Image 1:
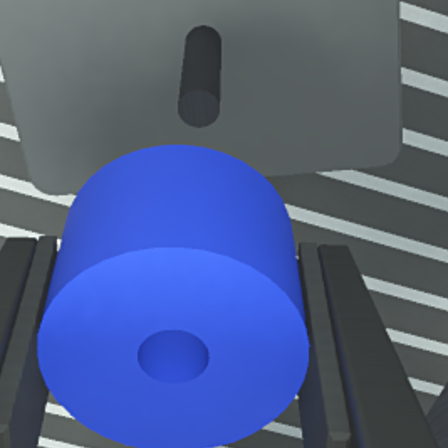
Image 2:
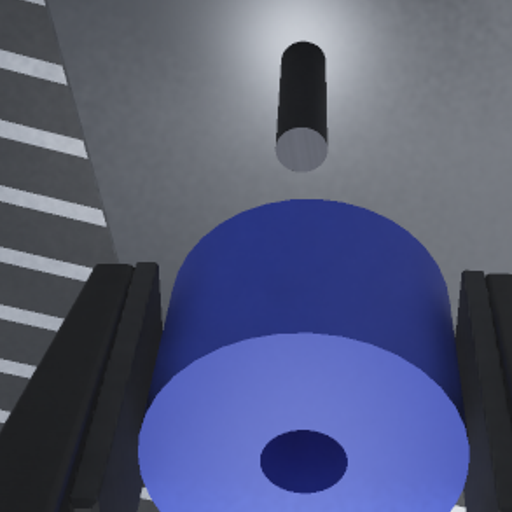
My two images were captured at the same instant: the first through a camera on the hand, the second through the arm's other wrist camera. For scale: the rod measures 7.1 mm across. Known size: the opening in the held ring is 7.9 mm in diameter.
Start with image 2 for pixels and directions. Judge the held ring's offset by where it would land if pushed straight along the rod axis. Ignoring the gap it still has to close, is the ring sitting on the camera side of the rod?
Yes
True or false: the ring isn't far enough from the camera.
True
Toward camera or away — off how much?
1 mm toward the camera.
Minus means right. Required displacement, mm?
1 mm
